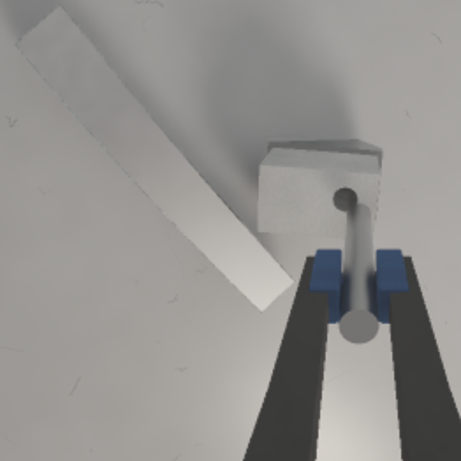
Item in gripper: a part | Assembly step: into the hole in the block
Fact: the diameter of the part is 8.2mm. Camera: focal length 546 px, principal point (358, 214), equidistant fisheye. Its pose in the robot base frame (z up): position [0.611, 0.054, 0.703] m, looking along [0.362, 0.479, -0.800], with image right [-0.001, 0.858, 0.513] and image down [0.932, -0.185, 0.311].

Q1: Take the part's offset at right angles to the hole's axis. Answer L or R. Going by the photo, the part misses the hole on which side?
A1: R

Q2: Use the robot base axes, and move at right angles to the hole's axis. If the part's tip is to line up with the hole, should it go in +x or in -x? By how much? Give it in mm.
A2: 4.7 mm -x

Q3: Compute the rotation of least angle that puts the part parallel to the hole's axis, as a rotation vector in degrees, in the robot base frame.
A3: [0, 1, 0]

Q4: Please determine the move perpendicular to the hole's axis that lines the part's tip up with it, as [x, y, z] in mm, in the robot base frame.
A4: [-4.7, -3.8, -2.6]

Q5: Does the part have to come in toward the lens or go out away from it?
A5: in

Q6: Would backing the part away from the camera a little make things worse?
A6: Yes
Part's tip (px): (359, 214)
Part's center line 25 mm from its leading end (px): (359, 240)
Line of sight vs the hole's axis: 17 degrees
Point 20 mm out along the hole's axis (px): (343, 218)
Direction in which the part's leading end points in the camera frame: [0.00, -0.30, 0.95]
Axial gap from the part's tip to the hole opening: 2.0 mm
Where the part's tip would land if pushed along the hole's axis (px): (359, 212)
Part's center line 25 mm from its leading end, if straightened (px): (359, 241)
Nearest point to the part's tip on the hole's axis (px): (345, 201)
